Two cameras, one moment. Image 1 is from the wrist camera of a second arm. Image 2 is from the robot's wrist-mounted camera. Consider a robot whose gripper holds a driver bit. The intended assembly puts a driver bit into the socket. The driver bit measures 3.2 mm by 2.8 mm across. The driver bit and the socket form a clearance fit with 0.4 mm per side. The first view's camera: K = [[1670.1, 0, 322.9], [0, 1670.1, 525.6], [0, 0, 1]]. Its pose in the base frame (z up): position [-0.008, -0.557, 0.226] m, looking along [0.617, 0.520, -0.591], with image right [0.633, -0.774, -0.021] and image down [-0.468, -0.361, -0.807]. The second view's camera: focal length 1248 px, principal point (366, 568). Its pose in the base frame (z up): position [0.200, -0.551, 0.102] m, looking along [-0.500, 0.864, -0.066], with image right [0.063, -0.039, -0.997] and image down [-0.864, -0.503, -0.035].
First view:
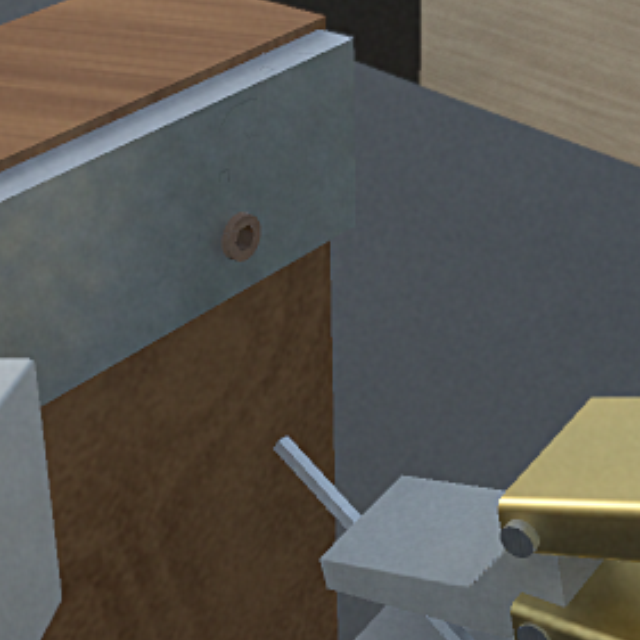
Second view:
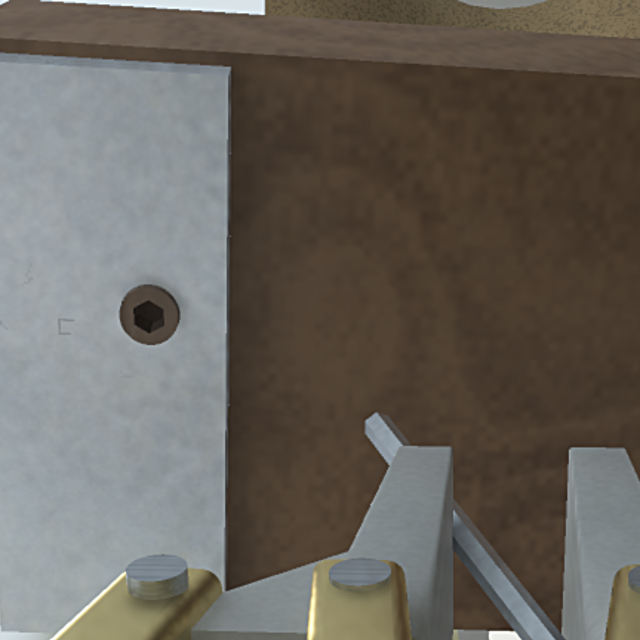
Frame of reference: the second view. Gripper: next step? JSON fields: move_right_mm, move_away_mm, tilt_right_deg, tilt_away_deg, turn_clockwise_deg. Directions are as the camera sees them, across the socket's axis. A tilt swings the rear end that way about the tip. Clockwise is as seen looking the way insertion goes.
{"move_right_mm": -26.9, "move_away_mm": -5.4, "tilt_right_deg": -22, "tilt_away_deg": -7, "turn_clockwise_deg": 6}

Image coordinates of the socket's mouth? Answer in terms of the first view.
(245, 238)

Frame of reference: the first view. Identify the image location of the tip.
(280, 443)

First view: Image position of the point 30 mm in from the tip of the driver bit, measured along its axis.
(414, 589)

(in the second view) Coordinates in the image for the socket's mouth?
(148, 317)

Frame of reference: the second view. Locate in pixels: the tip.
(375, 423)

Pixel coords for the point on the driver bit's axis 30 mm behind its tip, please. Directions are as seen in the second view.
(500, 584)

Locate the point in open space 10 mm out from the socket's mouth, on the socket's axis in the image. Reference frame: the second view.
(138, 347)

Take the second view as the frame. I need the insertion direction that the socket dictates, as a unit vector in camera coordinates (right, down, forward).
[-0.04, -0.50, 0.86]

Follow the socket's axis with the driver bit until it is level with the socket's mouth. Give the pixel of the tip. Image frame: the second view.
(371, 384)

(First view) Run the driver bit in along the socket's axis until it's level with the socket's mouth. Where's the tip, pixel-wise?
(221, 416)
